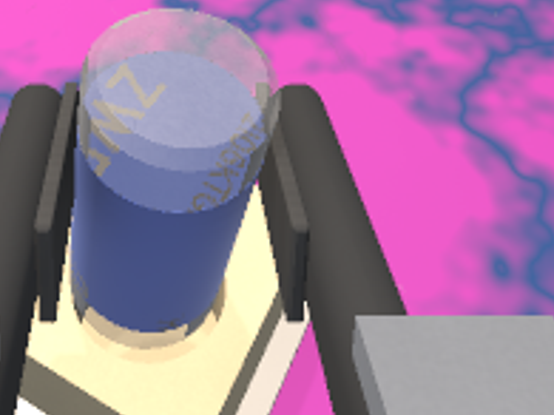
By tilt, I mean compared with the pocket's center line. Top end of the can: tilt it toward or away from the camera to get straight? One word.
away
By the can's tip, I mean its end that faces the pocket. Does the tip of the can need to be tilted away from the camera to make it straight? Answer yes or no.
no
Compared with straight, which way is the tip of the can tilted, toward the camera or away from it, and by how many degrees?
Away from the camera, 3°
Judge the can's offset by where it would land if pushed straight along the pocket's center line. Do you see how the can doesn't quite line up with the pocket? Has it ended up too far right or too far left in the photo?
It's ended up too far left.
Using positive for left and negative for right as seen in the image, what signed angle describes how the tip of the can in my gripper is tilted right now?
6°
